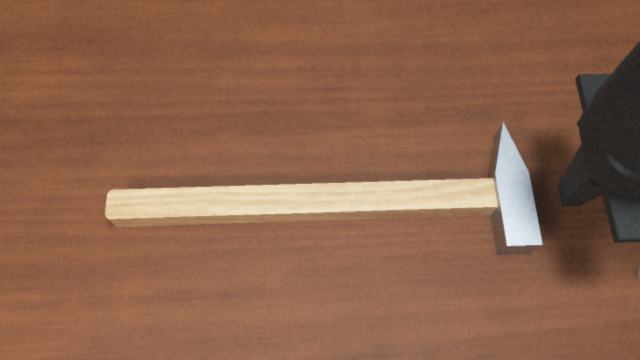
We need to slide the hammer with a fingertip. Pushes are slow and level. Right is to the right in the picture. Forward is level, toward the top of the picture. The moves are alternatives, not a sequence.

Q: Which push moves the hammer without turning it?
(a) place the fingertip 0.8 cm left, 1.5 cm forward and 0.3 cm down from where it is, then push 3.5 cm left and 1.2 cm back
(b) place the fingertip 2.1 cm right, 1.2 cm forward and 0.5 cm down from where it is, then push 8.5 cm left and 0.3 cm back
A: (a)

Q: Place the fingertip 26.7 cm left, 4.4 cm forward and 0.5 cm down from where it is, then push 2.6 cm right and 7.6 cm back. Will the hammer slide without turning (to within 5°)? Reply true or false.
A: false

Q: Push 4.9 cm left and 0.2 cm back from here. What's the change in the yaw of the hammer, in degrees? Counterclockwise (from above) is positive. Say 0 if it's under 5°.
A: 0

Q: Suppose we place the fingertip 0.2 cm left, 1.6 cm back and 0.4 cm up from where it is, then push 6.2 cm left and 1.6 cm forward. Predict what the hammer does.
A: It slides along with almost no turn.

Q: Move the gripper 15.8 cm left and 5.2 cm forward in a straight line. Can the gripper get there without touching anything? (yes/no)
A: no

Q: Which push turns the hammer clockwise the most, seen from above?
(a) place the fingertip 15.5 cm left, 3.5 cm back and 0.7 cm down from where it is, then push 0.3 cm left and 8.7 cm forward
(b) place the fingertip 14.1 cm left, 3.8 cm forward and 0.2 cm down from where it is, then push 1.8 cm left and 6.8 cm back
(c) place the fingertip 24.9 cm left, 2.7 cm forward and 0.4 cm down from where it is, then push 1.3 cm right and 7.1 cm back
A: (a)

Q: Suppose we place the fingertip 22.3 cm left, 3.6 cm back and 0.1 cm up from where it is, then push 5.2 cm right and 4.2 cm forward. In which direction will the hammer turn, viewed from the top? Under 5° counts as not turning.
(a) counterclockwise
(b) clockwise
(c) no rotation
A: b

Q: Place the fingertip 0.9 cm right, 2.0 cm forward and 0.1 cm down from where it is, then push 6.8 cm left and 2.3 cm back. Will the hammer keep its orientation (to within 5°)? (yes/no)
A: yes

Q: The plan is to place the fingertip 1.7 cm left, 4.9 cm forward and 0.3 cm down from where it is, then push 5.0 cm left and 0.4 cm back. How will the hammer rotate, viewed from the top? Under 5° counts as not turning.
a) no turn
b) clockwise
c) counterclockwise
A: c

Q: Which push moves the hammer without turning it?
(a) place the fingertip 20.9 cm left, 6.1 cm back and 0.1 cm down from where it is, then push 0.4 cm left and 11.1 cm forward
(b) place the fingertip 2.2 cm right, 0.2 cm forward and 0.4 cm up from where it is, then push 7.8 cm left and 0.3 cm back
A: (b)
